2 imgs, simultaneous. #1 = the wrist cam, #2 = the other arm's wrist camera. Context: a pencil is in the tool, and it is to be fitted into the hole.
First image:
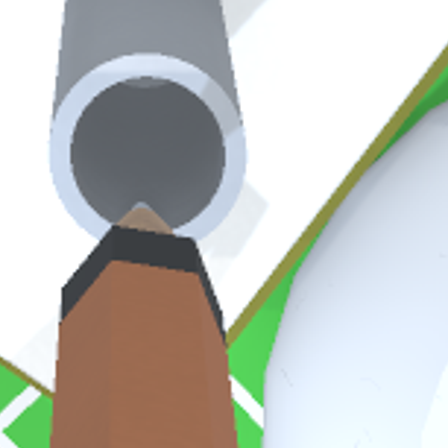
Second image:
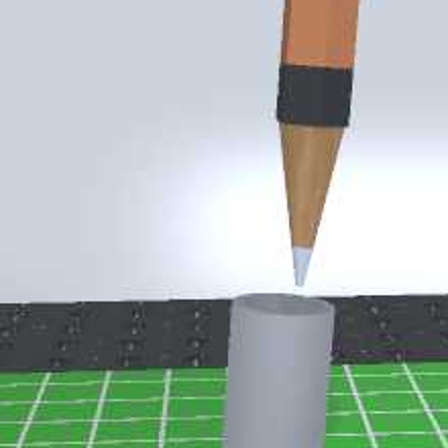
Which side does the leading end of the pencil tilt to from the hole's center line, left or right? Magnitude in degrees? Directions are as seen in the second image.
0.0°

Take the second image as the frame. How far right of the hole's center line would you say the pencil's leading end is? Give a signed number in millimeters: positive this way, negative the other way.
1.8

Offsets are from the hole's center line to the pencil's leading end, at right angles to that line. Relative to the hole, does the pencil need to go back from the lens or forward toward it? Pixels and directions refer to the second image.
Back from the lens, 2.1 mm.

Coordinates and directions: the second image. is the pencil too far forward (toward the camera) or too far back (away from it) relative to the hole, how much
too far forward, 2.1 mm
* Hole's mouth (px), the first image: x=147, y=156
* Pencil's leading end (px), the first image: x=140, y=209
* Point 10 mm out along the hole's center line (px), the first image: x=149, y=196
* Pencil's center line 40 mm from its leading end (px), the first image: x=145, y=420
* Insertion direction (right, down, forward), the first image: [-0.05, -0.50, 0.87]
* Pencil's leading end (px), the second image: x=299, y=285
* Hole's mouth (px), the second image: x=283, y=303
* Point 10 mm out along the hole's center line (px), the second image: x=289, y=224
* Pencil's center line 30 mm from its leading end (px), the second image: x=318, y=37
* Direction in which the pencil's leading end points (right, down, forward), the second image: [-0.08, 0.98, 0.18]
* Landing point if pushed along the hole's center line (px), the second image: x=297, y=308
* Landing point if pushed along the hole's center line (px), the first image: x=140, y=197

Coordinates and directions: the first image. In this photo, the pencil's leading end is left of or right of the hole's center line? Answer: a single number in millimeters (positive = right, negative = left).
-0.6

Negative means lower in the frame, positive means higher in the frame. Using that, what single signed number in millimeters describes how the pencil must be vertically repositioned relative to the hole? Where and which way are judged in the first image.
+2.7 mm
